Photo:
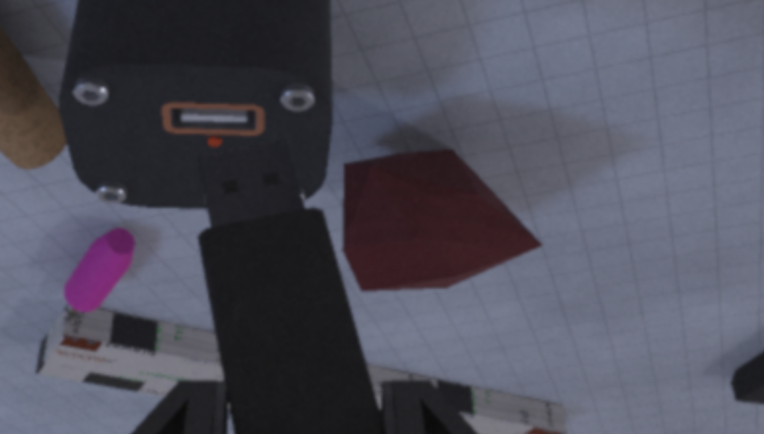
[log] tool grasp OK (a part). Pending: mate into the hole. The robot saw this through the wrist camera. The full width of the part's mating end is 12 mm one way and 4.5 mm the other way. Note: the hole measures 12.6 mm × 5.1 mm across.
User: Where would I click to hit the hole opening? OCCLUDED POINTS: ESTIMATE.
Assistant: (213, 119)

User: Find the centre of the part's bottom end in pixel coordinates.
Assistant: (243, 156)

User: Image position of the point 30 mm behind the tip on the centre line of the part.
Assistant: (292, 367)

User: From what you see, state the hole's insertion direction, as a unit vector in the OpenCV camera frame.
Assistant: [0.00, -0.79, 0.61]

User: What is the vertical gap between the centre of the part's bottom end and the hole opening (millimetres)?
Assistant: 13 mm

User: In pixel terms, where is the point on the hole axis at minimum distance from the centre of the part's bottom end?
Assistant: (208, 192)

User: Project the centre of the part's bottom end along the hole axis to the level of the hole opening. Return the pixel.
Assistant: (246, 82)

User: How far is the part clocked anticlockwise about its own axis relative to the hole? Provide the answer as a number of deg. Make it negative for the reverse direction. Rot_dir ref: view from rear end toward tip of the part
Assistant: +2.7

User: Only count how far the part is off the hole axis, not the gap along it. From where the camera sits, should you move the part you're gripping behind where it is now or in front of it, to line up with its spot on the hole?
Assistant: Behind

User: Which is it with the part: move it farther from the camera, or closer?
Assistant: Move it farther from the camera, 9 mm.

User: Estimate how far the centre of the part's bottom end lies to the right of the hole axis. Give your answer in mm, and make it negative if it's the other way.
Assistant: +4

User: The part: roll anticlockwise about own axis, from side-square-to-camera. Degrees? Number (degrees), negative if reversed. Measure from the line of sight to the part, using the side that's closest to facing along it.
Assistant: -4.6

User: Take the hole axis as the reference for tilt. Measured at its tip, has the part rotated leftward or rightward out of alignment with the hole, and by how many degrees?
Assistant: Leftward, 13.0°

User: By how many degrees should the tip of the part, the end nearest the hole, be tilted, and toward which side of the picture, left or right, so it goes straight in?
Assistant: 13.0° to the right
